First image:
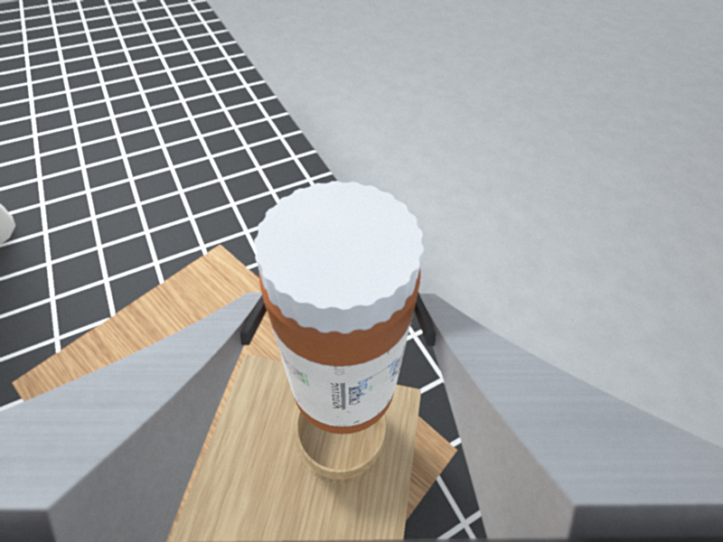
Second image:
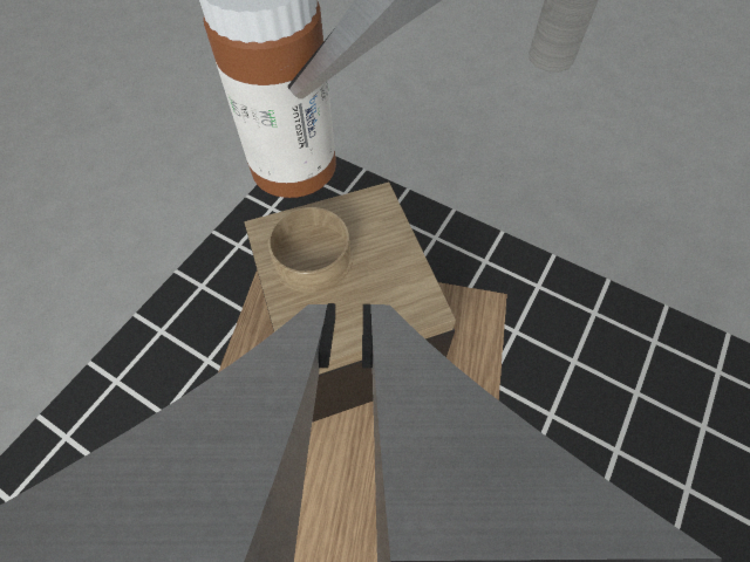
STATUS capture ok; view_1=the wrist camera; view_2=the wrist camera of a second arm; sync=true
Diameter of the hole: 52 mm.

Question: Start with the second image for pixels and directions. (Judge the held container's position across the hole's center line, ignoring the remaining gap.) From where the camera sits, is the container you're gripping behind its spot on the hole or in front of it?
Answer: Behind
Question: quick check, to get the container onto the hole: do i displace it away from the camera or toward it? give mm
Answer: toward the camera, 2.8 mm
